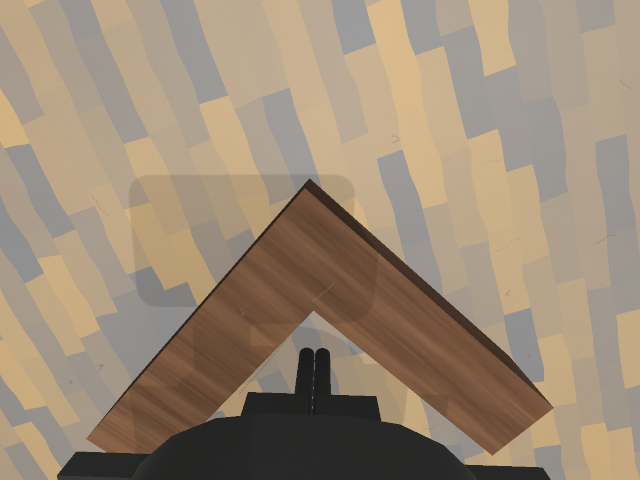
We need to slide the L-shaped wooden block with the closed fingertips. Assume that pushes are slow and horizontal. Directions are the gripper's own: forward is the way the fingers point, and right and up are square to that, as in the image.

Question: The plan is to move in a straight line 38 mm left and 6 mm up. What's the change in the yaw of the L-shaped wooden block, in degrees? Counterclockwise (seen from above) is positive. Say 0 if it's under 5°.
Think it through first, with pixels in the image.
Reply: The push goes from (314, 361) to (198, 341).
In the image, it goes mostly left.
The center of mass is at (310, 331). Projected to the push's height, it's at (310, 326).
The push's line passes below the center of mass.
Pushing left, below the center of mass, turns it clockwise.
Answer: -12
